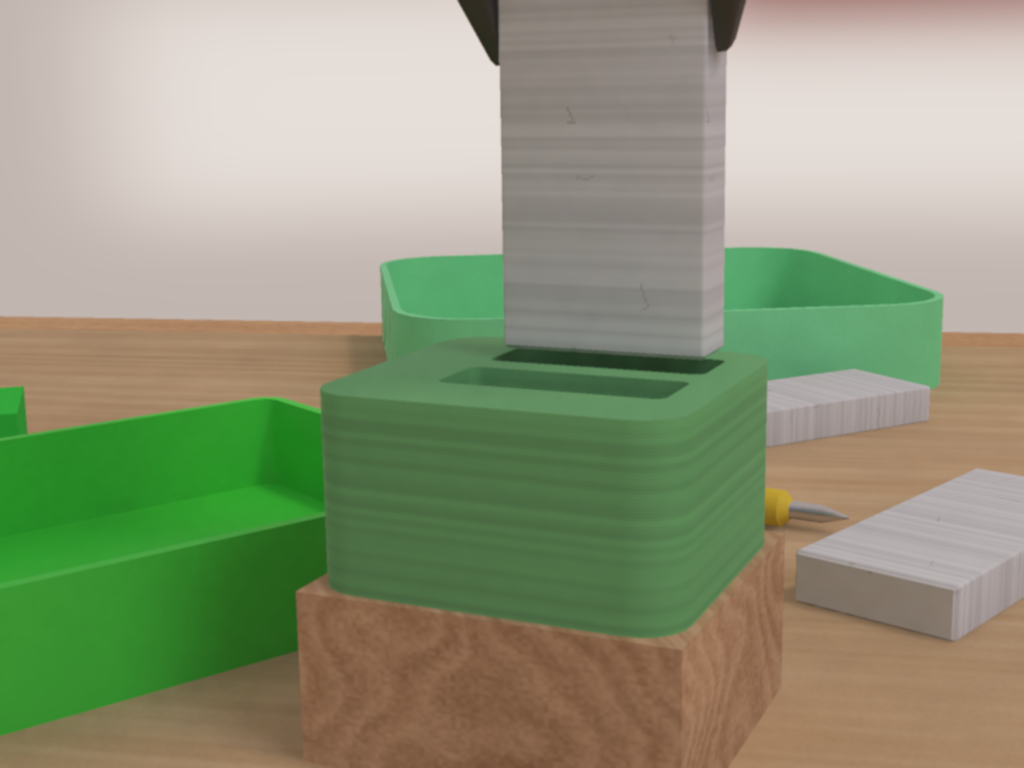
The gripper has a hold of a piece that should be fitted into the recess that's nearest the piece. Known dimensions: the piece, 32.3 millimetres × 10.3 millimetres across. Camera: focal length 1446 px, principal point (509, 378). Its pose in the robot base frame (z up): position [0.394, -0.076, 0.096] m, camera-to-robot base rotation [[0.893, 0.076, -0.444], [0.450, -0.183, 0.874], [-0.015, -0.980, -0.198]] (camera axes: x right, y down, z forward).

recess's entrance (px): (606, 360)
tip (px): (612, 348)
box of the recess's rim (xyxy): [487, 346, 727, 375]
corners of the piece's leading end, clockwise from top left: (508, 347), (531, 338), (719, 349), (701, 359)
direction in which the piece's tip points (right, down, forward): [0.02, 0.98, 0.20]
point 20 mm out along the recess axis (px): (606, 229)
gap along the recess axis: 1.7 mm
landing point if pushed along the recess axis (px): (612, 359)
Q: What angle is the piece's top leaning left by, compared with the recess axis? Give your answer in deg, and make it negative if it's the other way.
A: 0
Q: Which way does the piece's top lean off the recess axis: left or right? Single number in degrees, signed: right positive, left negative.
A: 0
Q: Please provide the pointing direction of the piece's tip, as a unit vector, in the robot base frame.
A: [0.00, 0.00, -1.00]
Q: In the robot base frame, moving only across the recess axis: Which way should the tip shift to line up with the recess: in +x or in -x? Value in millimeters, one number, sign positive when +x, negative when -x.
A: -0.6
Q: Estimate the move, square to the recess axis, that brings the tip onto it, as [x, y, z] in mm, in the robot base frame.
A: [-0.6, -0.8, 0.0]
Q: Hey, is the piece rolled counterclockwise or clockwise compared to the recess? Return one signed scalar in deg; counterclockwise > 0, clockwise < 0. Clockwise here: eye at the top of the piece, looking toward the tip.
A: 0
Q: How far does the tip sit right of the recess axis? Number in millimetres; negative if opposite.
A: 0.9
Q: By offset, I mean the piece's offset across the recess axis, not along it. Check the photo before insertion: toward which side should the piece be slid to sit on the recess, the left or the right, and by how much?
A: The left, 0.9 mm
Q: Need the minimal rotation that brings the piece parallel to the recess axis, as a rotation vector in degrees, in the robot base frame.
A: [0, 0, 0]
